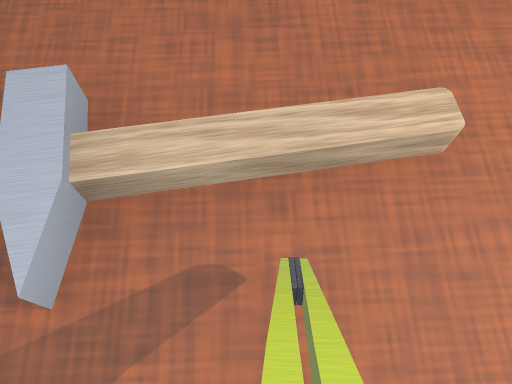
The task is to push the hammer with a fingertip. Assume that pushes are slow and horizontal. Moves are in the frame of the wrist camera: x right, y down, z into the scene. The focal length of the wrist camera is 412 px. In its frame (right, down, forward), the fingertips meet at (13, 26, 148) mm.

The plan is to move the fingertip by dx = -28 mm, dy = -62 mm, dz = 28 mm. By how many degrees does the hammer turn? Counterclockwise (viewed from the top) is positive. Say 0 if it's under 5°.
23

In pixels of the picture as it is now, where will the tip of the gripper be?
(220, 107)

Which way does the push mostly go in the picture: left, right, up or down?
up

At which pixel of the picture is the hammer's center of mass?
(68, 159)

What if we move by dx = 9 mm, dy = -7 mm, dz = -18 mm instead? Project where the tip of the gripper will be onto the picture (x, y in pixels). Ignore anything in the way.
(327, 252)

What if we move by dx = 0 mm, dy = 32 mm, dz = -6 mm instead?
(294, 361)

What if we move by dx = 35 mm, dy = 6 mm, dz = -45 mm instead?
(448, 320)

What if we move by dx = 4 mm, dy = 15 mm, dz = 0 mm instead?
(302, 307)
